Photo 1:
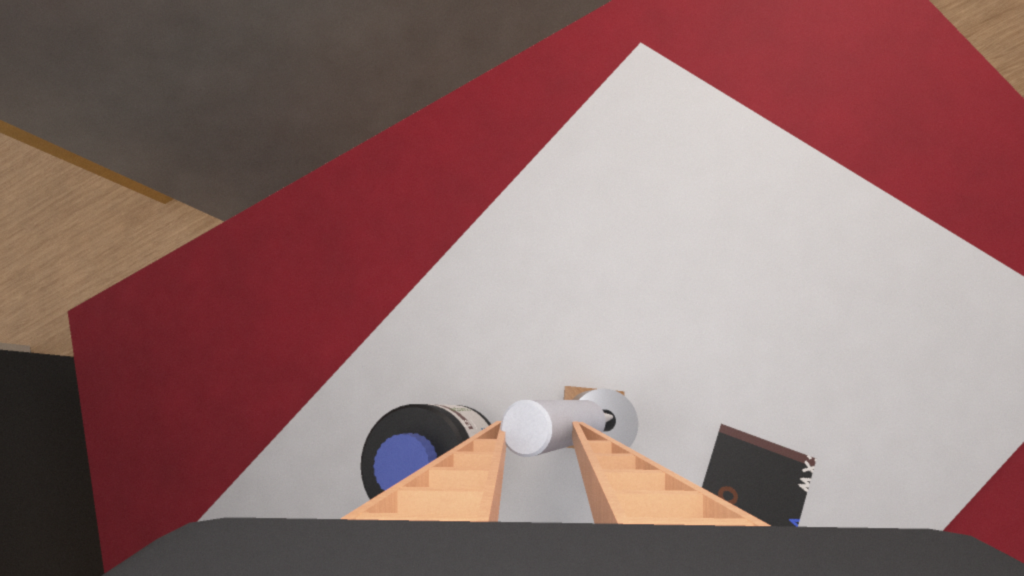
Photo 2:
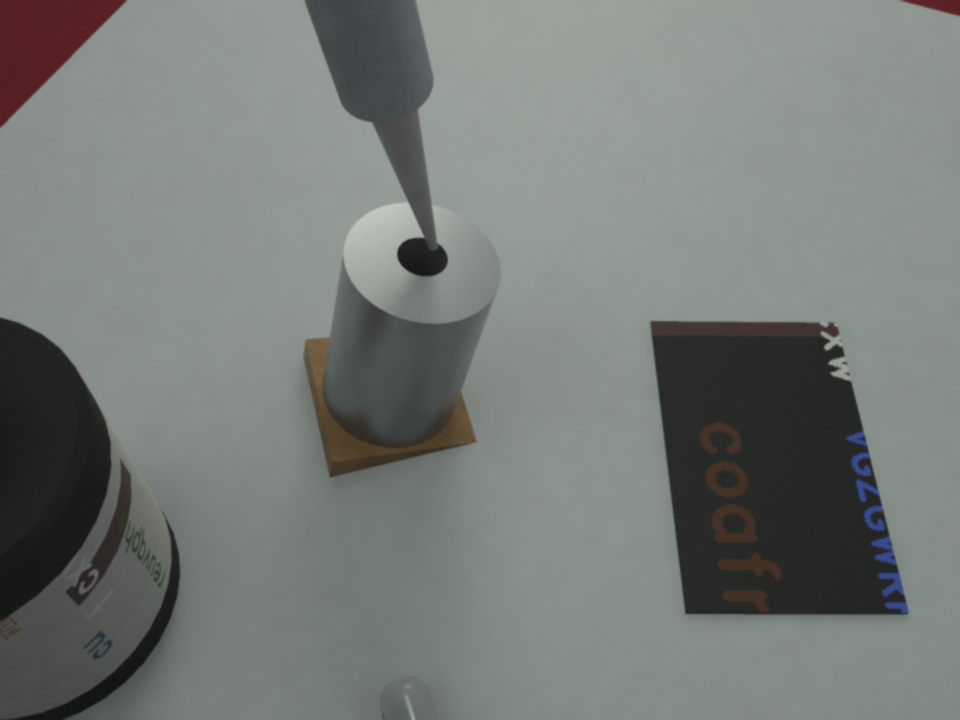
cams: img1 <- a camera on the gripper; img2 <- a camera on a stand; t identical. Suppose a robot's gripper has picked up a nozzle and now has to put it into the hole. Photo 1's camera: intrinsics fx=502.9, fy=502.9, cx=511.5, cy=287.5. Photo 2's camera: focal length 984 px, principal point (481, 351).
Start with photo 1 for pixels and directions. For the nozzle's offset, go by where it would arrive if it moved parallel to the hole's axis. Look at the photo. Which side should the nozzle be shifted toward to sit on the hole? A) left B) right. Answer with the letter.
A
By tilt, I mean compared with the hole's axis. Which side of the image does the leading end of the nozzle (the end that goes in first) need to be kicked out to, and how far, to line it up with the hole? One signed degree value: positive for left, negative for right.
21.1°
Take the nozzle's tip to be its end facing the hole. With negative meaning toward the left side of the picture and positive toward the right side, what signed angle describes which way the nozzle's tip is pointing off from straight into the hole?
+21.1°
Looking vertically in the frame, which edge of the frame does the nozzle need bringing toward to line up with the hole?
The bottom edge
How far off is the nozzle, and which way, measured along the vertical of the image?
1.9 mm toward the top
